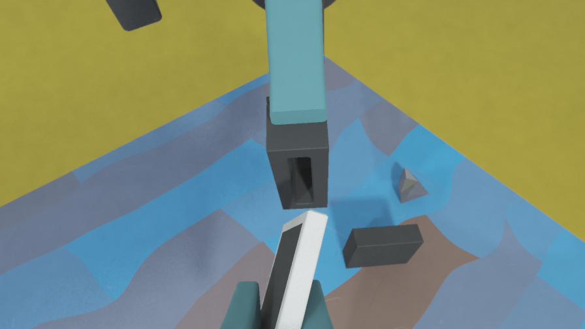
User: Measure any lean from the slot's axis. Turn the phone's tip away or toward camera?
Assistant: away
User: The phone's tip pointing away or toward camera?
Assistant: toward
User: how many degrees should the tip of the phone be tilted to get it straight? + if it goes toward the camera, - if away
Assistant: -8°
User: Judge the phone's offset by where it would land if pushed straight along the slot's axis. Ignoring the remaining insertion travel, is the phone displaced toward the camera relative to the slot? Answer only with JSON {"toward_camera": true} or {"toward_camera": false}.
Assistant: {"toward_camera": true}
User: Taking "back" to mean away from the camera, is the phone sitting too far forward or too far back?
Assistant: too far forward
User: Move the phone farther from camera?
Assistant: Yes
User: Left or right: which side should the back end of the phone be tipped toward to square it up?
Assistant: Right
